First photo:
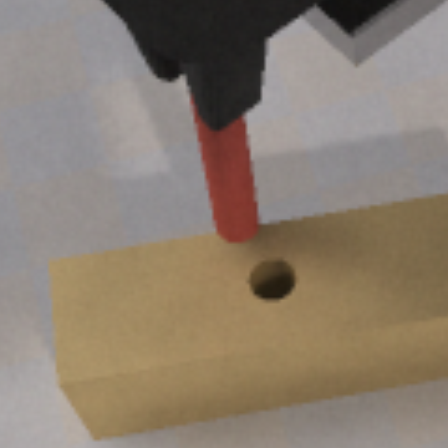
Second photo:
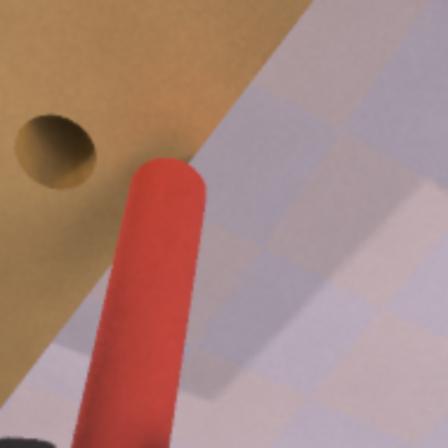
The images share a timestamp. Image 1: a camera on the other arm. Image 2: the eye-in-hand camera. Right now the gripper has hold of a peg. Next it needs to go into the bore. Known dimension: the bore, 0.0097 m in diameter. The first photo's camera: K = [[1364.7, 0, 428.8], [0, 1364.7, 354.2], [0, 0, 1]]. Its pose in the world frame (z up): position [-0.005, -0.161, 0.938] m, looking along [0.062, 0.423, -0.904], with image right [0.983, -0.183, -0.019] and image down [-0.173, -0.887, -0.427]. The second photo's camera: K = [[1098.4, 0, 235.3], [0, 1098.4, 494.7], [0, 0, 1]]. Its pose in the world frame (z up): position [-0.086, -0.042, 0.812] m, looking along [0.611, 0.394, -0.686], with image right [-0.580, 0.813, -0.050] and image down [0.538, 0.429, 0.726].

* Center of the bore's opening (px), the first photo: (272, 279)
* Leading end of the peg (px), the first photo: (237, 224)
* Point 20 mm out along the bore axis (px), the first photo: (259, 229)
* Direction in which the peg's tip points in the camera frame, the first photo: [-0.04, 0.45, 0.89]
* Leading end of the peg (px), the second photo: (168, 191)
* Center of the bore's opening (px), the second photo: (55, 153)
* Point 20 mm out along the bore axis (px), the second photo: (24, 250)
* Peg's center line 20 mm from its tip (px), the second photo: (148, 301)
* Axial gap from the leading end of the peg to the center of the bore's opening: 2.6 mm
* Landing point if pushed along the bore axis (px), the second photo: (170, 180)
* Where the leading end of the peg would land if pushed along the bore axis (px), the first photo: (239, 230)
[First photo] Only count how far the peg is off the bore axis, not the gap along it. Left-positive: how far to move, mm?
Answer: -4.0 mm
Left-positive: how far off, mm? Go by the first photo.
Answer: 4.0 mm
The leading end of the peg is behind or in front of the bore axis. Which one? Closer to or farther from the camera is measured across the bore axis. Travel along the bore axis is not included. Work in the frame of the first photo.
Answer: Behind
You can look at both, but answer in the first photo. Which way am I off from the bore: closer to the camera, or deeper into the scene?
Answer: Deeper into the scene.
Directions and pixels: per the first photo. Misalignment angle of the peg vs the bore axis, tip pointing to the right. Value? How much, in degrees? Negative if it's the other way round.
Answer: -3
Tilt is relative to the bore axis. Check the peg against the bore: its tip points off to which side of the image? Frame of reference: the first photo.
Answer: Left
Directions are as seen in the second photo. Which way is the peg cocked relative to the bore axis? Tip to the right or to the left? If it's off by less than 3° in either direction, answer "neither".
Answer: neither
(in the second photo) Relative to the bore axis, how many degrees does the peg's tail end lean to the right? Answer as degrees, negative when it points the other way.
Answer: 0
